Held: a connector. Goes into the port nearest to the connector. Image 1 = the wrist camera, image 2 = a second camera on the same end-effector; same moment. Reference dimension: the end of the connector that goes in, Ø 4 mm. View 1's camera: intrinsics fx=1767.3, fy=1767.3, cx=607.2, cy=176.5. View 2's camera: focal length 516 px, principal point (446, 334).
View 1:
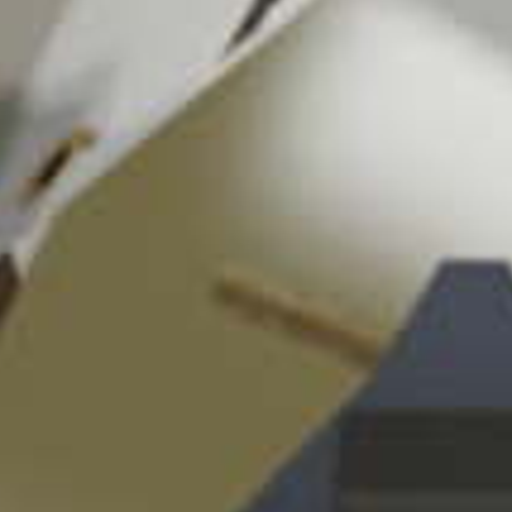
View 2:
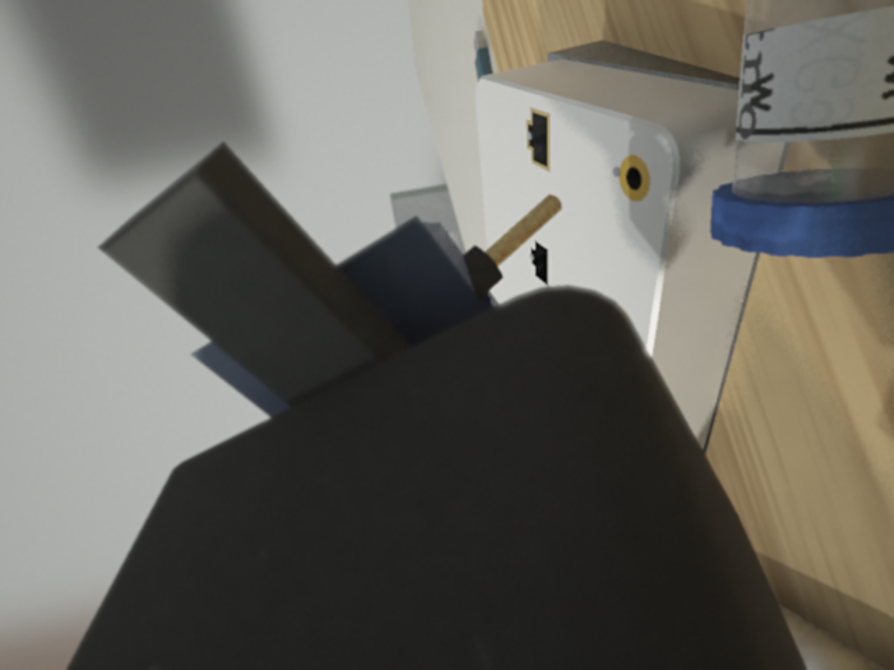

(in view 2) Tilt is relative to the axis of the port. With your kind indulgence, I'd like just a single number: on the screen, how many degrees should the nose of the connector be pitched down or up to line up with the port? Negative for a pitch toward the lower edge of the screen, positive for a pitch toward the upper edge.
-25°
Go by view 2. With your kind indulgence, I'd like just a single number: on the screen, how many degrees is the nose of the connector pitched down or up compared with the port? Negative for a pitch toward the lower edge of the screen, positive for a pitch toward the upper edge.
+25°
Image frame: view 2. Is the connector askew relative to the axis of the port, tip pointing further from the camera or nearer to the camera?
Nearer
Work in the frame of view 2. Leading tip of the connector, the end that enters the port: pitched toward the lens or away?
Toward the lens
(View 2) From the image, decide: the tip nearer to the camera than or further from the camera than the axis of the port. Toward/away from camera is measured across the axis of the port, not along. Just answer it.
Further
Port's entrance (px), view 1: (53, 167)
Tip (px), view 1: (222, 284)
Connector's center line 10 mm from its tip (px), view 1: (321, 326)
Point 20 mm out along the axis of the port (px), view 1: (241, 311)
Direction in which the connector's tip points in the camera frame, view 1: [-0.89, -0.34, 0.31]
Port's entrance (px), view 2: (633, 178)
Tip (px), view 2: (556, 200)
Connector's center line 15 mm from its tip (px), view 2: (499, 251)
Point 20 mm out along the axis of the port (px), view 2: (547, 204)
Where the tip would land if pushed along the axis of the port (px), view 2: (630, 178)
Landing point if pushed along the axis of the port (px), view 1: (60, 160)
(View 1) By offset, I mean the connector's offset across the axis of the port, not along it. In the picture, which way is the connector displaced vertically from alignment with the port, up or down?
Up
